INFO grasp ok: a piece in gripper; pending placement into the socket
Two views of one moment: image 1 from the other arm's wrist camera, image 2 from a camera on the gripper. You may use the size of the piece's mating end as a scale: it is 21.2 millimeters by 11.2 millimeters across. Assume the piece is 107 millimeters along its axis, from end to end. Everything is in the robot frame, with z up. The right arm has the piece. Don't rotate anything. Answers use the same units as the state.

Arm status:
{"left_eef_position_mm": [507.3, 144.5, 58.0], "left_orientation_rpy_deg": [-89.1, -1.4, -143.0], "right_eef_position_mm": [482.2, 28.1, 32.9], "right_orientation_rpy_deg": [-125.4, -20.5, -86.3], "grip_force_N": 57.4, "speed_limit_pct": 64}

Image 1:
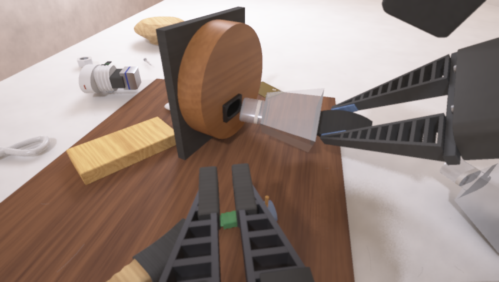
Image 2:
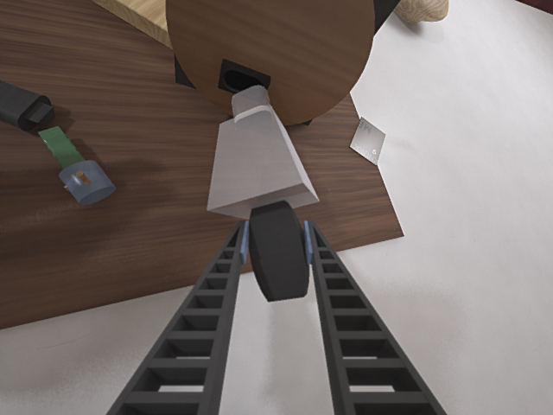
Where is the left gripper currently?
[507.3, 144.5, 58.0]
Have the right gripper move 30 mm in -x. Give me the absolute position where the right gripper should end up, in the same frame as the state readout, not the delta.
[452.2, 28.1, 32.9]
